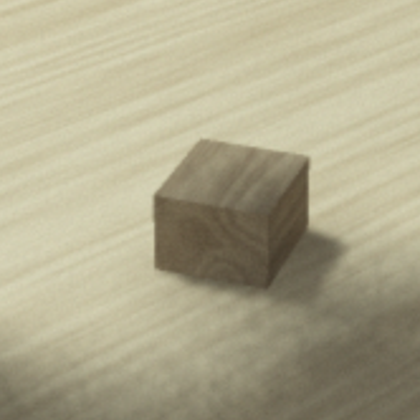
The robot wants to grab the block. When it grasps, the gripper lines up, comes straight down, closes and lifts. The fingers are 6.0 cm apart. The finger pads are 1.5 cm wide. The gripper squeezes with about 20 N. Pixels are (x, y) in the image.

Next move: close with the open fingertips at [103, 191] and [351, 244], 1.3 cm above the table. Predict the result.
It's held firmly, and lifts cleanly.
